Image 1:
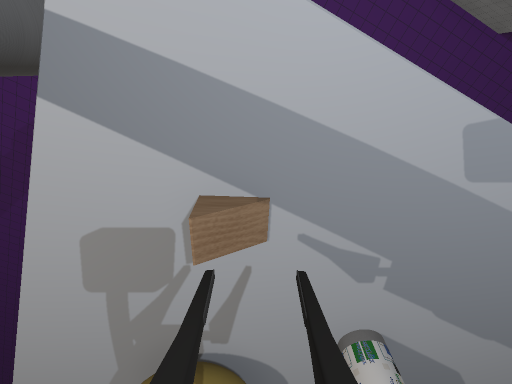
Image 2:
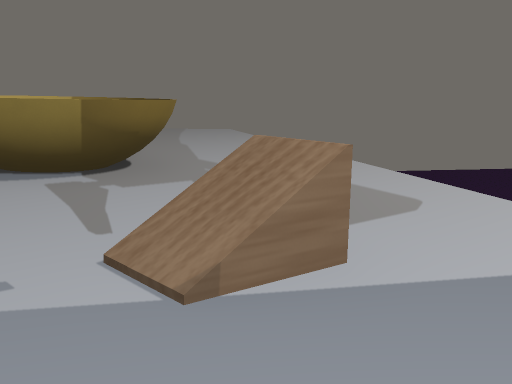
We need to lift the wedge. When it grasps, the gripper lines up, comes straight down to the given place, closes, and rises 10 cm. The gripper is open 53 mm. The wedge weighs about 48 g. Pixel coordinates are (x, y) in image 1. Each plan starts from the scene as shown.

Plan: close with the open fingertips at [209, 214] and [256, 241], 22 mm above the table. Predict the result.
A finger hits the wedge on the way in.

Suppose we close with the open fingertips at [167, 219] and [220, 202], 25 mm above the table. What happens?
It slips out as the fingers close.

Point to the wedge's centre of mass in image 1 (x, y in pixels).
[223, 226]
